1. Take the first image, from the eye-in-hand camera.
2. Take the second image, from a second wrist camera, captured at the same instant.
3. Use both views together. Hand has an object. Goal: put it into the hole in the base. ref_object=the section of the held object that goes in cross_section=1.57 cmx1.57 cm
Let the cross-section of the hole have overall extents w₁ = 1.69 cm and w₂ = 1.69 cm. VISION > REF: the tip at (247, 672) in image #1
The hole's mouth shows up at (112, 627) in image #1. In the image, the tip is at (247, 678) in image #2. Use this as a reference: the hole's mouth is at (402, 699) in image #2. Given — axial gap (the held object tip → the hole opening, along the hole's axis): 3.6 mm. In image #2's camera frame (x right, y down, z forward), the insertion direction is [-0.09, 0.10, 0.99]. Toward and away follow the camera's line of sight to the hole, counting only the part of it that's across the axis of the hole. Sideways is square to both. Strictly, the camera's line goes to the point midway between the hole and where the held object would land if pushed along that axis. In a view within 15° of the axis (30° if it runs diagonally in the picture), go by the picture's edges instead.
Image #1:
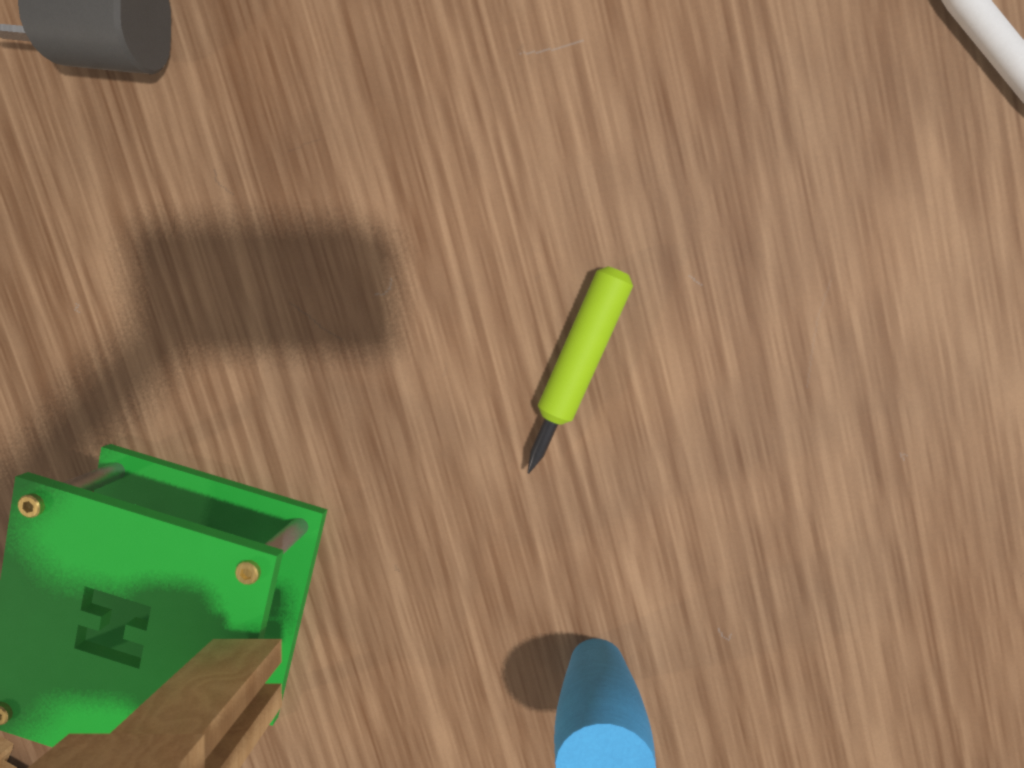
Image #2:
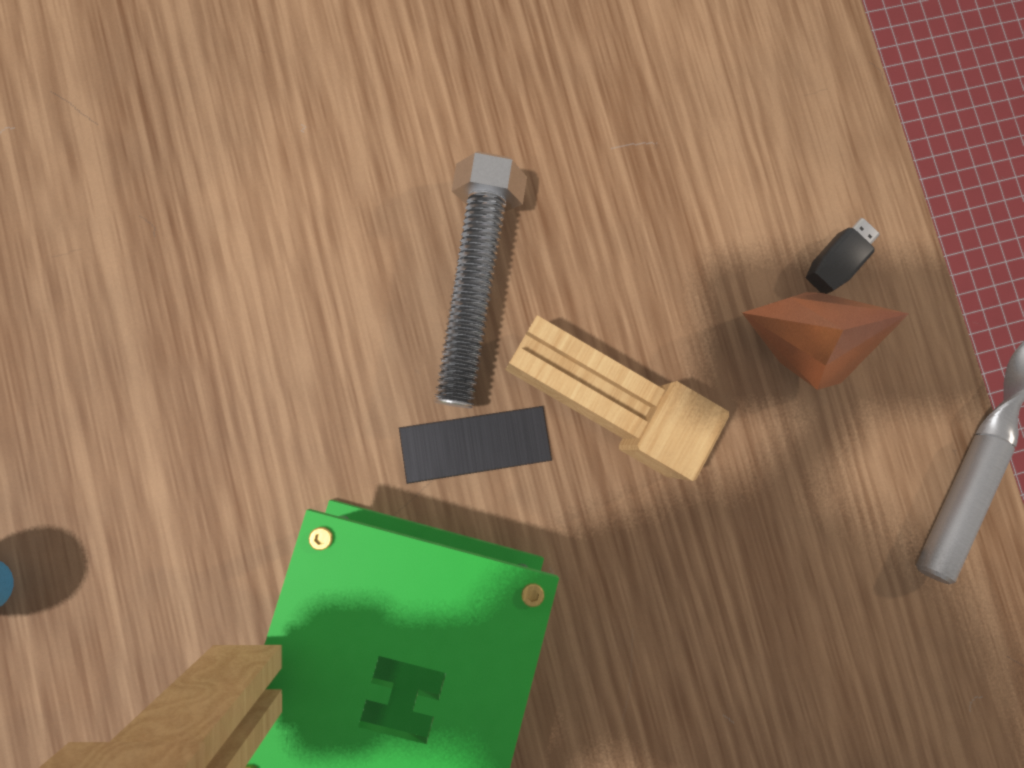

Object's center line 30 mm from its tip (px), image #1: (178, 752)
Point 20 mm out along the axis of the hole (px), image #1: (43, 679)
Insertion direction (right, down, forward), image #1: [0.09, -0.15, 0.98]
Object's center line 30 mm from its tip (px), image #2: (179, 759)
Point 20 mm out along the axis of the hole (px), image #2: (394, 738)
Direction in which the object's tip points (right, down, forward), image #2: [0.00, -0.03, 1.00]
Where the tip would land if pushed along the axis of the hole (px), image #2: (252, 672)
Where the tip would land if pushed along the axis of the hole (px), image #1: (255, 663)
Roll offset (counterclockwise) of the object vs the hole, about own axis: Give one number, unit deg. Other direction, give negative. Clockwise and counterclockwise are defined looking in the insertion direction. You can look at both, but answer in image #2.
16
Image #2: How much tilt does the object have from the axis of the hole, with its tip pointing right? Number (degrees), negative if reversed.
1
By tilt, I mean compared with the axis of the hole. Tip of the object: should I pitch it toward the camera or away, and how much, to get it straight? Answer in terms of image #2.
Away, 9°
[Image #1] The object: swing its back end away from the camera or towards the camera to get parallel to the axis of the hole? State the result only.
Away
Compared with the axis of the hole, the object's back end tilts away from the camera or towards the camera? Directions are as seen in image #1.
Towards
